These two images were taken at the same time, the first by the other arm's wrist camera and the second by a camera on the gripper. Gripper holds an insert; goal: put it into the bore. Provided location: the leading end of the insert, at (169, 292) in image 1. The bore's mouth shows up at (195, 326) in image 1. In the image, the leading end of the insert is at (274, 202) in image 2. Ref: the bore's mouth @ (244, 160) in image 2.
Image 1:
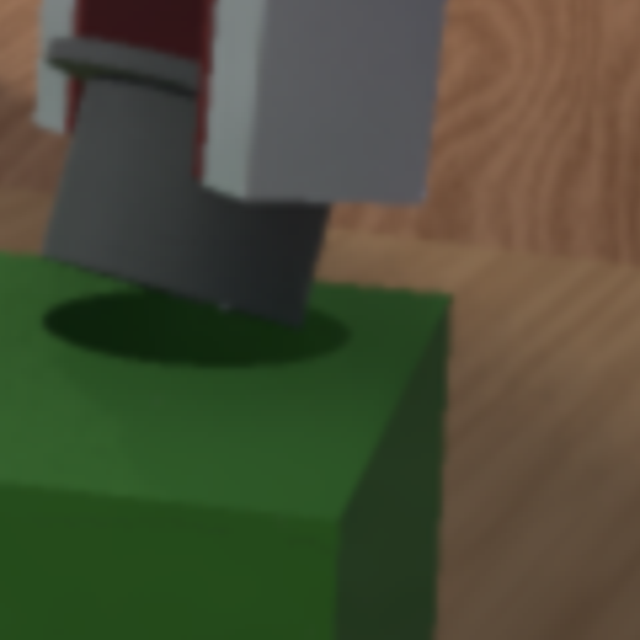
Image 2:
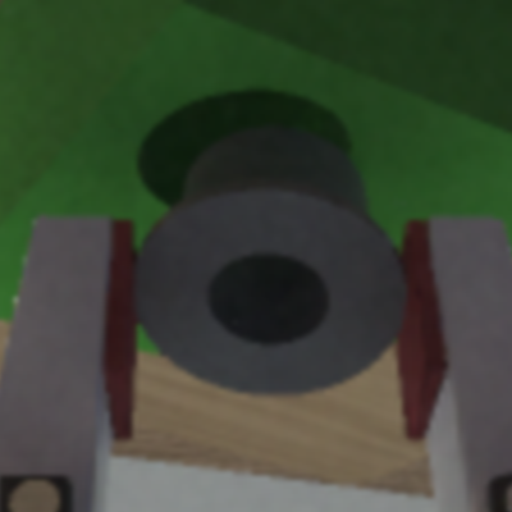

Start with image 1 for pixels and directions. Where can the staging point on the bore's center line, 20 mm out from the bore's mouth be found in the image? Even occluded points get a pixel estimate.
(203, 109)
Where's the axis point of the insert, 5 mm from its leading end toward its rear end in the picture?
(183, 238)
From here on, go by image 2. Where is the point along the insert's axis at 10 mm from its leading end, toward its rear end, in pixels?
(271, 251)
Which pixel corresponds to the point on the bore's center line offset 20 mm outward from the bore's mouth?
(259, 292)
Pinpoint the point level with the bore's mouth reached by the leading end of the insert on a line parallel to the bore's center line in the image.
(271, 177)
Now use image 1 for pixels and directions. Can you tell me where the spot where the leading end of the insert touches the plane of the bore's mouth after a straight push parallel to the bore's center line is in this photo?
(167, 338)
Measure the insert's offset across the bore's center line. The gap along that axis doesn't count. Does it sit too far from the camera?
No.
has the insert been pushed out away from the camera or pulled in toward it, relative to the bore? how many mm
pulled in toward the camera, 4.9 mm
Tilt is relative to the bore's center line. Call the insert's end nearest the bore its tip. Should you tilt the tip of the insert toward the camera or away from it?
away
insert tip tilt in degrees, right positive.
-12.9
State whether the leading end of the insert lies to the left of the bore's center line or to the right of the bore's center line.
left
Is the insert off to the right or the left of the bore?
It's off to the left.
